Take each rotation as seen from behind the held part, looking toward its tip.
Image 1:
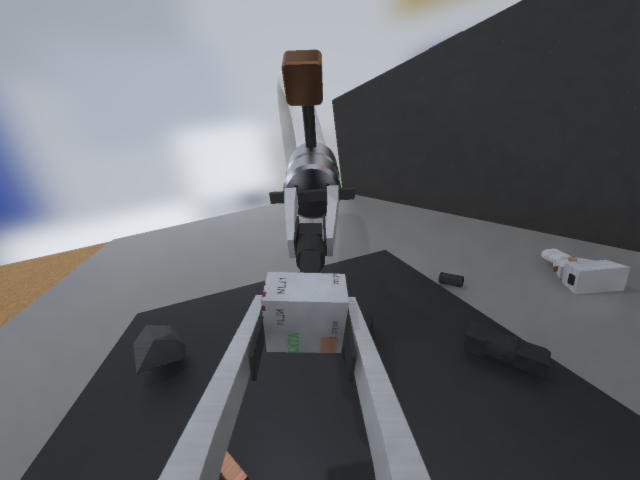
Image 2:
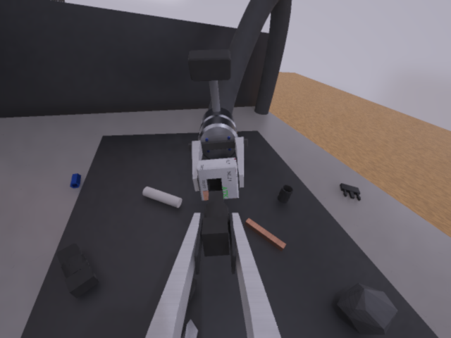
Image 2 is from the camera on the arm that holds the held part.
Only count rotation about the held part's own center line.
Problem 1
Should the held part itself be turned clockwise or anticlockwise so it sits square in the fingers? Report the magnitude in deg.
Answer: Clockwise, 4 degrees
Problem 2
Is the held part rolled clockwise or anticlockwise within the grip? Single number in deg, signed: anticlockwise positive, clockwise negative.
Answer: 4
